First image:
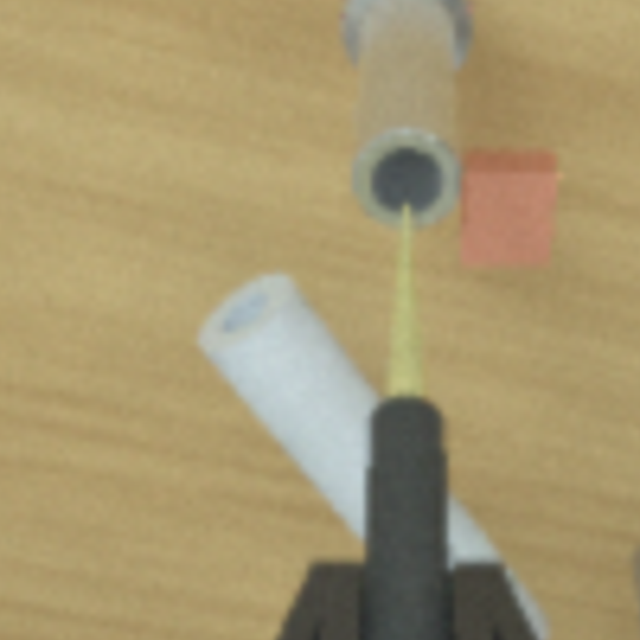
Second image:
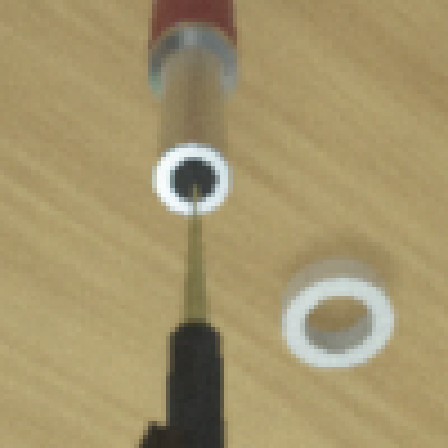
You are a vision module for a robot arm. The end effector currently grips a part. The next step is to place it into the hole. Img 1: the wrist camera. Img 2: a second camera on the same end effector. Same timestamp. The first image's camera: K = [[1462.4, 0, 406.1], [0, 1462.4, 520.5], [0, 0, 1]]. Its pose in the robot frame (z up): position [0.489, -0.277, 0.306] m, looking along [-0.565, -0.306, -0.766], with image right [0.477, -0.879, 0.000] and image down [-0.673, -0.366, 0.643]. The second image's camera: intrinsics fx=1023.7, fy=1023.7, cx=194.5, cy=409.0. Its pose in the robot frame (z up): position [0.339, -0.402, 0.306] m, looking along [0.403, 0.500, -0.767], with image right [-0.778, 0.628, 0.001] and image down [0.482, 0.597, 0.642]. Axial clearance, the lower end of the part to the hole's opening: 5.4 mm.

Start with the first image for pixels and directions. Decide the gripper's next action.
It's lined up and straight, so slide it straight in.
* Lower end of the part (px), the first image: (406, 206)
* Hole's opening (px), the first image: (406, 182)
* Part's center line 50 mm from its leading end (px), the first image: (406, 411)
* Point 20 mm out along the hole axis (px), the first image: (406, 251)
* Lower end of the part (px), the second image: (195, 188)
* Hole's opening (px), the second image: (193, 180)
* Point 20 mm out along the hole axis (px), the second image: (192, 228)
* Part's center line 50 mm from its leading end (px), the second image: (195, 331)
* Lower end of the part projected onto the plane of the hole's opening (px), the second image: (195, 176)
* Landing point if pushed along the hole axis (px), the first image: (406, 188)
